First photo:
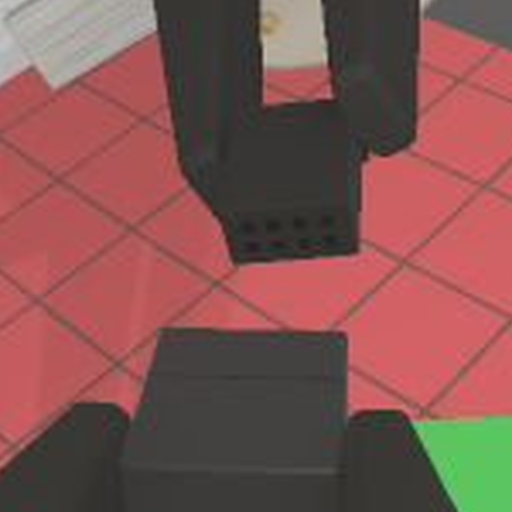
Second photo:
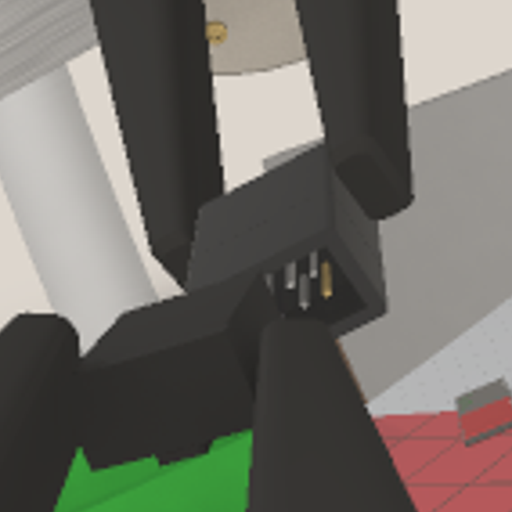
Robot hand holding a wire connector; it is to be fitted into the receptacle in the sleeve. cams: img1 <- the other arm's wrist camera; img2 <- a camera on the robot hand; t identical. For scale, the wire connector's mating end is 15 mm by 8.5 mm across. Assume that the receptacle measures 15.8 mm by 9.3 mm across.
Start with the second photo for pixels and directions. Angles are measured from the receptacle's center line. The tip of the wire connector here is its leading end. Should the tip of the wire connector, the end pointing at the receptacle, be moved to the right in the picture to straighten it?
No

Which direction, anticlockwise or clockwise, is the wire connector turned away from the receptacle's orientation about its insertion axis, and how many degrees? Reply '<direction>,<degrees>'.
clockwise,8

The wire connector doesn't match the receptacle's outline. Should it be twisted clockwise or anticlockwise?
anticlockwise

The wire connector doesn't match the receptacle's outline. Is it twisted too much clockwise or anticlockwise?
clockwise

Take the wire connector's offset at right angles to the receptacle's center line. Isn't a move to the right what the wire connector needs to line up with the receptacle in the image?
Yes

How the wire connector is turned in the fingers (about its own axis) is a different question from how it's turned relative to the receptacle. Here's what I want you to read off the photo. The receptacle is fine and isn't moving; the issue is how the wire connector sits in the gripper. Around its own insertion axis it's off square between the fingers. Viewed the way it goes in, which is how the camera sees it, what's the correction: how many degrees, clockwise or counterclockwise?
21 degrees clockwise

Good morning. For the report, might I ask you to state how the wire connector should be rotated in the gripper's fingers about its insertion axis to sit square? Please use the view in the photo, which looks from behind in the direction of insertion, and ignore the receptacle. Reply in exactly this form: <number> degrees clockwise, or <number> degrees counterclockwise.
21 degrees clockwise

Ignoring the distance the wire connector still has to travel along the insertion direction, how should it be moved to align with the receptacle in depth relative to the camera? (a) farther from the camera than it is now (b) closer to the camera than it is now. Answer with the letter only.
a

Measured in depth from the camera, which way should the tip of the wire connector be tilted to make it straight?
Toward the camera
